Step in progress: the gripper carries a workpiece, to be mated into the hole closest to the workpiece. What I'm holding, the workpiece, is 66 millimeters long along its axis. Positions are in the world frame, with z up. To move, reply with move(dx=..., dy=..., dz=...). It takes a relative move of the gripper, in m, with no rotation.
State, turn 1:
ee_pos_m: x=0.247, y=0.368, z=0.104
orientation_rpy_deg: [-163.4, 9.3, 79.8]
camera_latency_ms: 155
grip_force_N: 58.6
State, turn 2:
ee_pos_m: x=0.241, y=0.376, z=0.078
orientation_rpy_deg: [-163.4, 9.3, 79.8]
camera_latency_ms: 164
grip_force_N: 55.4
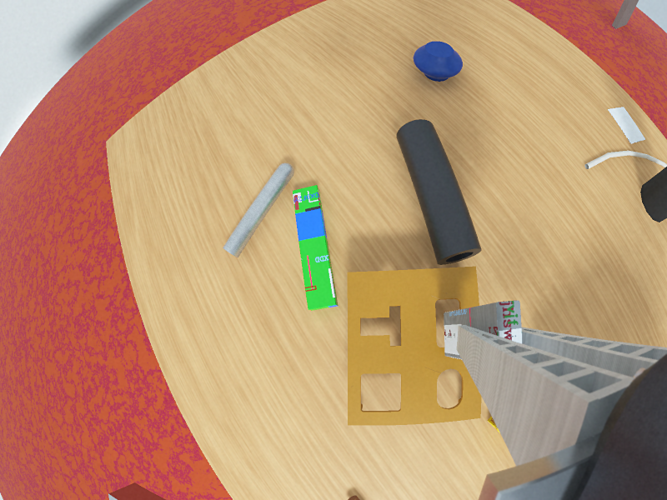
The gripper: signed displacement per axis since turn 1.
x=-0.006, y=0.008, z=-0.026
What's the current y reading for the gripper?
0.376
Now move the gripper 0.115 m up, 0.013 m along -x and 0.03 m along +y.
move(dx=-0.013, dy=0.030, dz=0.115)
